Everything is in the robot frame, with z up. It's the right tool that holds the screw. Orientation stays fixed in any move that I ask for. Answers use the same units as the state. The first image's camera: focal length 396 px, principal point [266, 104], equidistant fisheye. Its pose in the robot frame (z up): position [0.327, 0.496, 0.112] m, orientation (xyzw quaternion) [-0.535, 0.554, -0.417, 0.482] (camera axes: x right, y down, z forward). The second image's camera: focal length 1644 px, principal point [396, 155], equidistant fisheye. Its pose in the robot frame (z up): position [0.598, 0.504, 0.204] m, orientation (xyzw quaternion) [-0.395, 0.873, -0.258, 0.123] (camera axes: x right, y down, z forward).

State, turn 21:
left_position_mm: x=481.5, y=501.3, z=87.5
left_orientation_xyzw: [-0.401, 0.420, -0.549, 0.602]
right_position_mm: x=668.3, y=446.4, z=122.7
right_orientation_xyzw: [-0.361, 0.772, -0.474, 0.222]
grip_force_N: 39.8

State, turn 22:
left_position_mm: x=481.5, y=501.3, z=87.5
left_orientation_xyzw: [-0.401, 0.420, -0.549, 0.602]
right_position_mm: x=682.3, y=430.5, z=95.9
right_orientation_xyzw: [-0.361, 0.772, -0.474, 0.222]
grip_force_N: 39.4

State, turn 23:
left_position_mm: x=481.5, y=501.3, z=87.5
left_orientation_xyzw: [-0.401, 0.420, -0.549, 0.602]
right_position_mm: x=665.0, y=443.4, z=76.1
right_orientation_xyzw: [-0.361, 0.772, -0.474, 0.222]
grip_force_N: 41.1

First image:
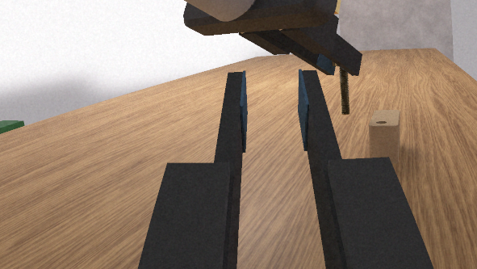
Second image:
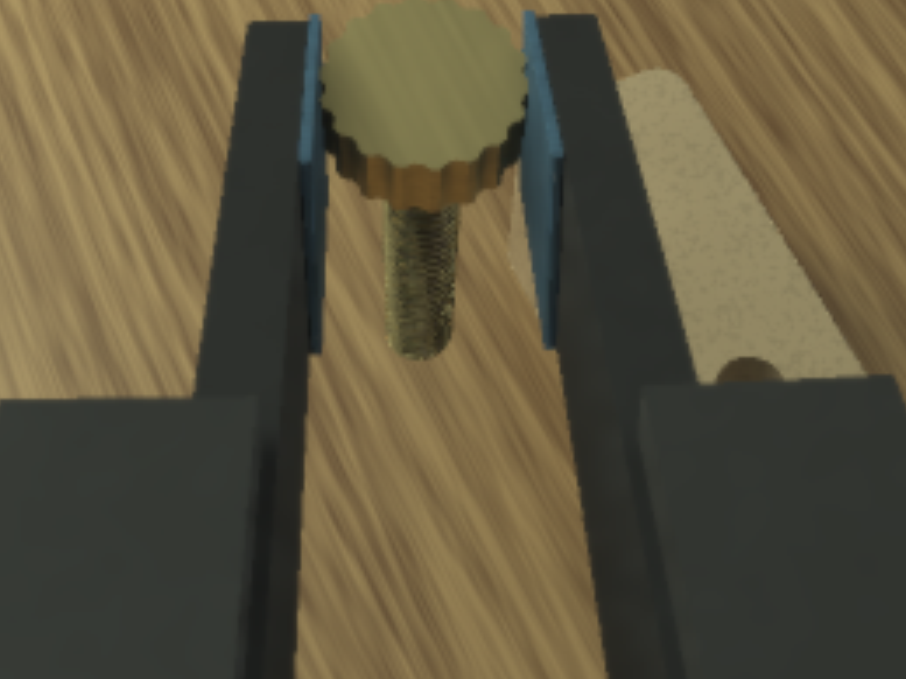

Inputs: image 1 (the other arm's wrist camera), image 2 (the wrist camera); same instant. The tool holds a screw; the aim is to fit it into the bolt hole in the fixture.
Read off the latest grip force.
41.1 N
